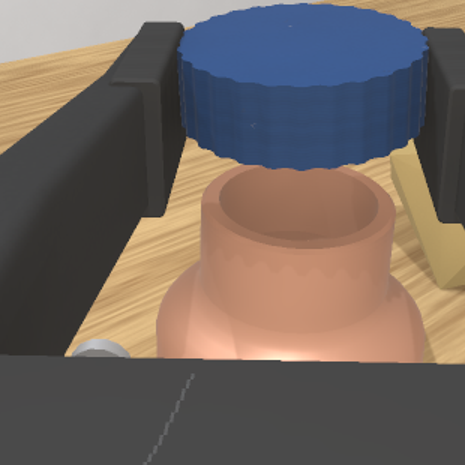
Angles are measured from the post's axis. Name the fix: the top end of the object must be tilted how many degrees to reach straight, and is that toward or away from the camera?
1.9 degrees away from the camera
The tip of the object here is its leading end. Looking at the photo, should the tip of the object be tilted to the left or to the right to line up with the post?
To the left.
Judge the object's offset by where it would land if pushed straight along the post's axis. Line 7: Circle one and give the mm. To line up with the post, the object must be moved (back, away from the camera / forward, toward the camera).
Back, away from the camera, 7.7 mm
